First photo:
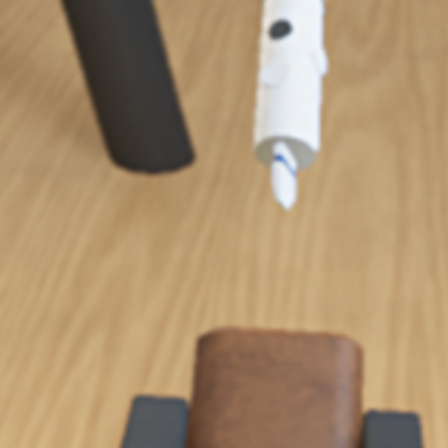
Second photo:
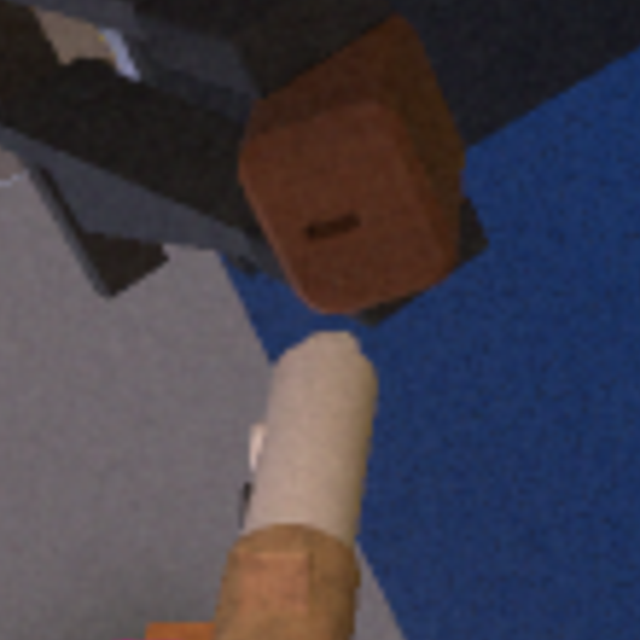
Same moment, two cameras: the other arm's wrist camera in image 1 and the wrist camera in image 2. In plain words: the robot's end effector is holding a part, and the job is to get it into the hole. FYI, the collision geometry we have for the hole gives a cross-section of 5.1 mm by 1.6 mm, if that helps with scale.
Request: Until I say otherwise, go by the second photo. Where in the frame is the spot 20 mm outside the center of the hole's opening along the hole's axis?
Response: (310,345)
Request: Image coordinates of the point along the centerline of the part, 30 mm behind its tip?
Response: (295,555)
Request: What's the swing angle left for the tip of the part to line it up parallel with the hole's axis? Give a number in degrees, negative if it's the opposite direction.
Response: 0
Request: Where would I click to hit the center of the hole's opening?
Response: (332,228)
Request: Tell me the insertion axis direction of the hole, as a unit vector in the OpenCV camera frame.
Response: [0.01, -0.66, 0.76]
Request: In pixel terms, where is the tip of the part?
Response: (333,333)
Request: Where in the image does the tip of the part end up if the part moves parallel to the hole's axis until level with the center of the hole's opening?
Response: (355,207)
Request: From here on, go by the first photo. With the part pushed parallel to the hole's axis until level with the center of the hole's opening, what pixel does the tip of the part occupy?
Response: (272,359)
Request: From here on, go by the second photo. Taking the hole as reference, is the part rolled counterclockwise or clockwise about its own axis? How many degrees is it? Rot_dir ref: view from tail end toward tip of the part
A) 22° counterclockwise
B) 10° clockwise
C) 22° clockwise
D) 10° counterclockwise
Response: C
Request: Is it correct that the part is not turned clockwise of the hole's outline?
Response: No
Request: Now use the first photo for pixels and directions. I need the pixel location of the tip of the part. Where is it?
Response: (282,204)
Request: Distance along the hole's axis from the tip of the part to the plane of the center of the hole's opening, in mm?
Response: 21.6 mm
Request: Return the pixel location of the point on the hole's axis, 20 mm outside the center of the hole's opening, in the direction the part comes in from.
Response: (292,204)
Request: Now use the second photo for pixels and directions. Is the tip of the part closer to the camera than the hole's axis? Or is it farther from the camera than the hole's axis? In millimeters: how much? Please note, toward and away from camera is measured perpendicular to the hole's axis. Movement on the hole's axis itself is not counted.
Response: closer, 2.6 mm
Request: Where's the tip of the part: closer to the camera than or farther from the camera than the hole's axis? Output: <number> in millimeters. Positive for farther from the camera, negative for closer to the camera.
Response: -2.6
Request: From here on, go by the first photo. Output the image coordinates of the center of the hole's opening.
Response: (283,349)
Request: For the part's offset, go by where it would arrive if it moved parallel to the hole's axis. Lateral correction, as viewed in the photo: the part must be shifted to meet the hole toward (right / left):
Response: Right
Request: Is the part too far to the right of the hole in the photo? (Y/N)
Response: N
